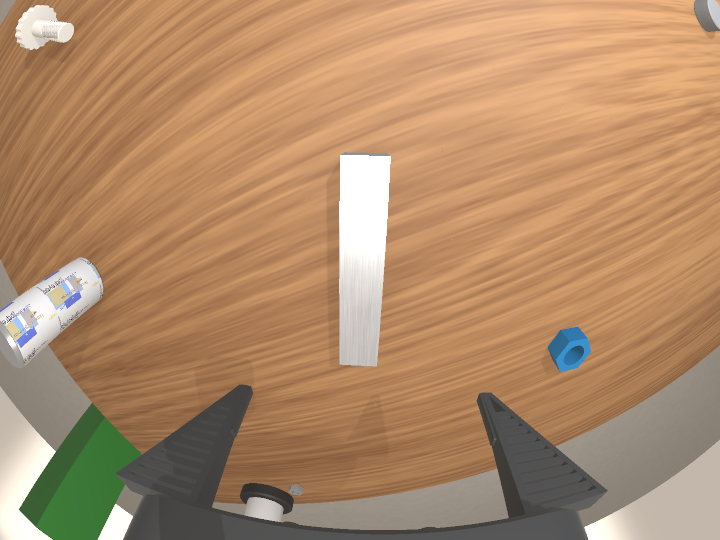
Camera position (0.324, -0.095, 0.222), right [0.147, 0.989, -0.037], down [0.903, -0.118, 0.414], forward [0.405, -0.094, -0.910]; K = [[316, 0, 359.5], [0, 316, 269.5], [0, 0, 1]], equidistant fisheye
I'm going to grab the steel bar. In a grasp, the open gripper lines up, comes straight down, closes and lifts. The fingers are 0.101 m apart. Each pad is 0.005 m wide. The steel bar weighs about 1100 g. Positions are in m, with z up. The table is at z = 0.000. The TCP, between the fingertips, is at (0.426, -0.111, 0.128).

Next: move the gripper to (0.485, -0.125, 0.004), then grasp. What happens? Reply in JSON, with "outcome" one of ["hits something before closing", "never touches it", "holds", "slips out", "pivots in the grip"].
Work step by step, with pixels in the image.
Open fingertips: (303, 336) and (420, 340)
Their height above the table: 0.004 m
Way in: clear.
The fingers overlap it by 0.026 m from their tips.
Width at the pads: 0.029 m
Once gripped, the pads press on it head-on.
Weight: about 1100 g
Center of mass: (362, 267), 0.072 m horizontally from the middle of where it's gripped
That's more twist than the pads can resist.
Answer: {"outcome": "pivots in the grip"}
